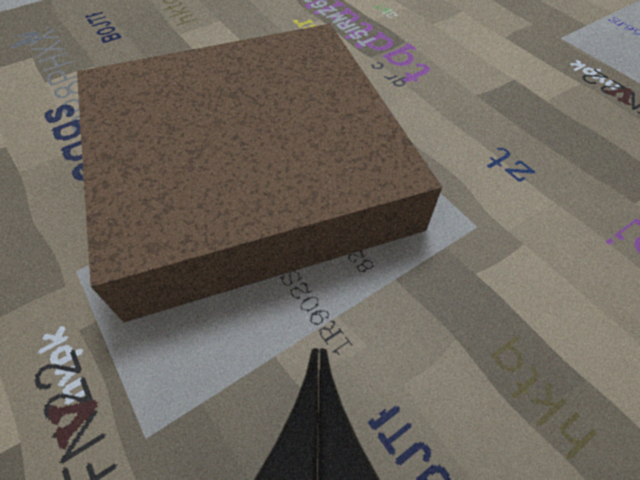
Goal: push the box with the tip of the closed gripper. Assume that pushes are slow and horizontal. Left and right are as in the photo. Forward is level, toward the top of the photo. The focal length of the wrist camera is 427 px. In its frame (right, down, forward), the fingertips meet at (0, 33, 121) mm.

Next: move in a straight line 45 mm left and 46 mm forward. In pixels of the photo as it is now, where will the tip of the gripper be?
(187, 224)

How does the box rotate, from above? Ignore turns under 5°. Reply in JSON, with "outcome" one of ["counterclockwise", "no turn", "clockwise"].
{"outcome": "clockwise"}

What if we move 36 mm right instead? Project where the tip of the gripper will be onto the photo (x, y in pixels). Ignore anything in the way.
(444, 356)

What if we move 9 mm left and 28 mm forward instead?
(290, 269)
